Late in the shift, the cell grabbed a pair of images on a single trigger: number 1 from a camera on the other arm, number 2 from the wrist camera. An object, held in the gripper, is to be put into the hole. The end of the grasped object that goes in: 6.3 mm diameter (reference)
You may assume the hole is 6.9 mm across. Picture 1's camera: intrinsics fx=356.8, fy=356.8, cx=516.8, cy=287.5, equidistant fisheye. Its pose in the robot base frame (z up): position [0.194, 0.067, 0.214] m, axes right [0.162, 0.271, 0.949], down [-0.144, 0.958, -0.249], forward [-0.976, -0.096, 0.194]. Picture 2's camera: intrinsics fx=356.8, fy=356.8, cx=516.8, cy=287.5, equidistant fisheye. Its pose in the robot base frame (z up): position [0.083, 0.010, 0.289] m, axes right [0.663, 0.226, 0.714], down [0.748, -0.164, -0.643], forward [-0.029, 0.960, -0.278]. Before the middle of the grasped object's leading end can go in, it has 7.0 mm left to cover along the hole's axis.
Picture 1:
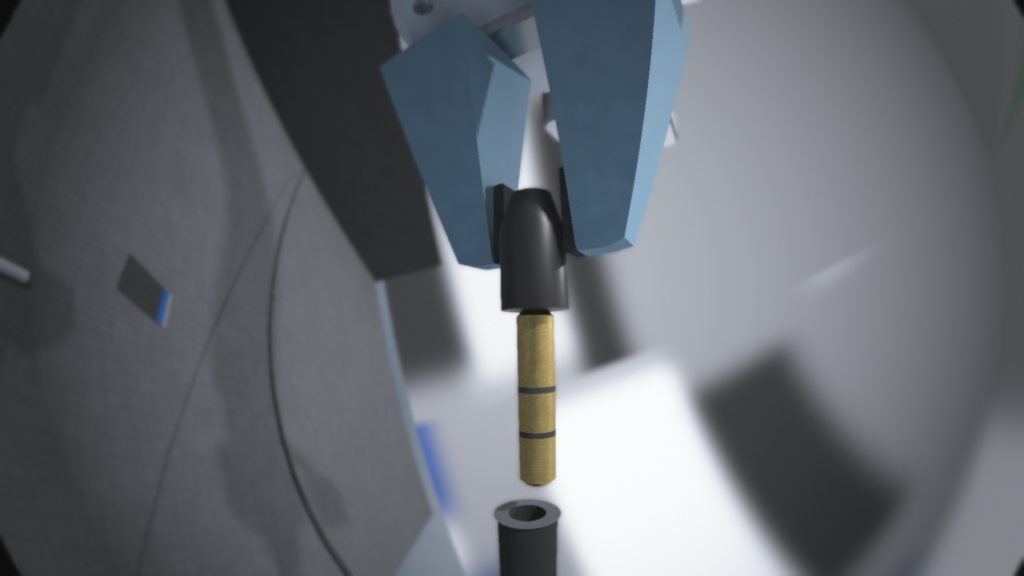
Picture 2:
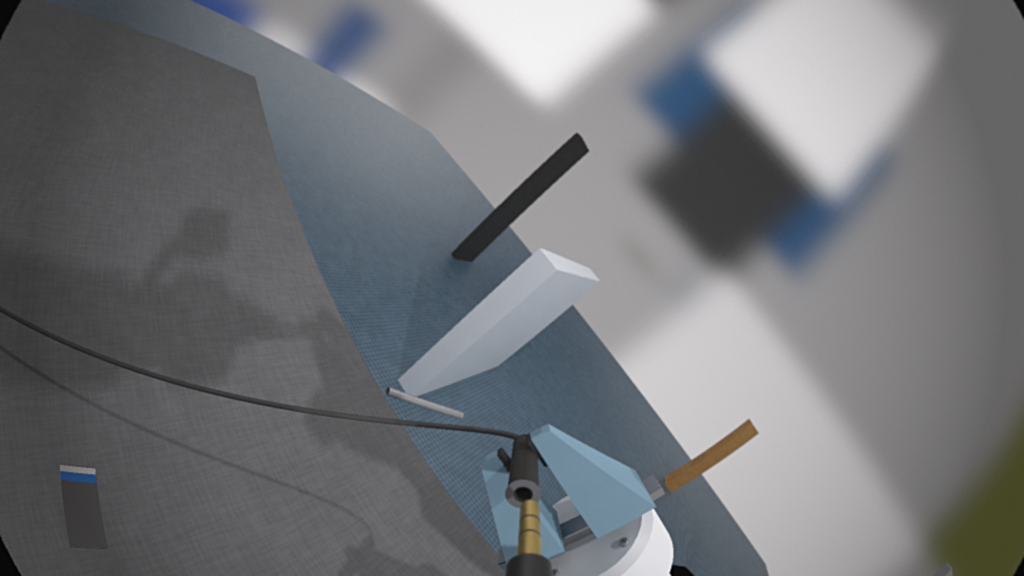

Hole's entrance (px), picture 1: (527, 512)
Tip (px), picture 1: (538, 482)
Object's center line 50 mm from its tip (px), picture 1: (531, 198)
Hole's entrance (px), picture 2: (523, 494)
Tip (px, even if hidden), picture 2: (529, 506)
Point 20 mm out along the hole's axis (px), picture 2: (521, 529)
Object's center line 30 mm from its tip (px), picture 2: (529, 568)
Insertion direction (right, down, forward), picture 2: [0.04, 0.01, 1.00]
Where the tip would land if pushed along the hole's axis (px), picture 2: (530, 495)
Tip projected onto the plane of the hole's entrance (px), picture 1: (538, 516)
